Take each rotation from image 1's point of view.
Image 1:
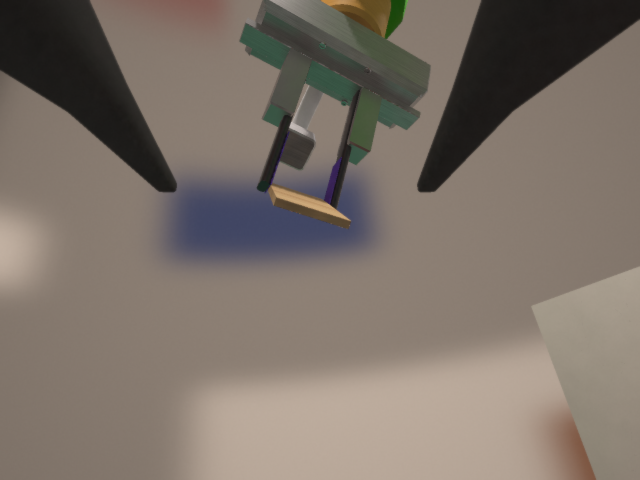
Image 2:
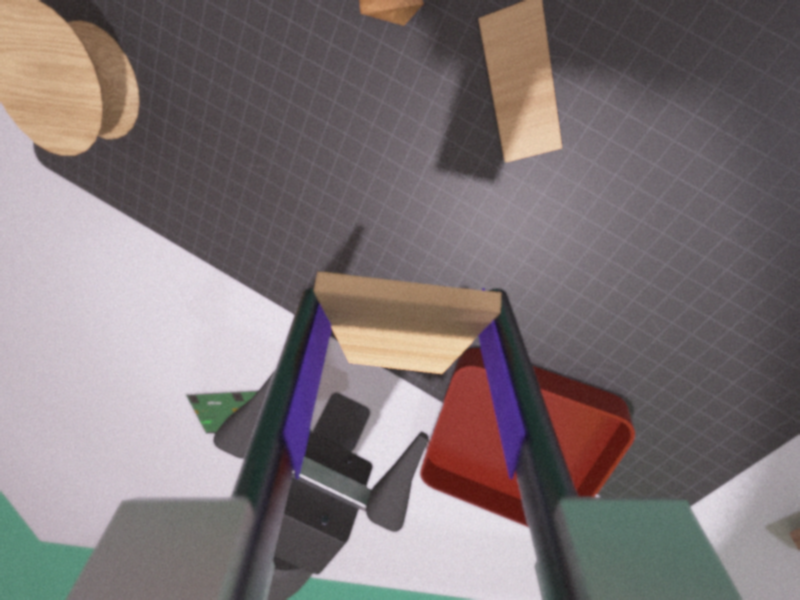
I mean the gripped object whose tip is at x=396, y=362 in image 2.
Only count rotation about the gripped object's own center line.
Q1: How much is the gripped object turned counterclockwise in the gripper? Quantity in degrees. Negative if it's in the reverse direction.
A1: 6
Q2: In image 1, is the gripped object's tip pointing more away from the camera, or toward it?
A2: toward
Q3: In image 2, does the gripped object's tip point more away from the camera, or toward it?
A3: away
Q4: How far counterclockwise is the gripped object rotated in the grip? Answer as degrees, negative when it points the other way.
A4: 6
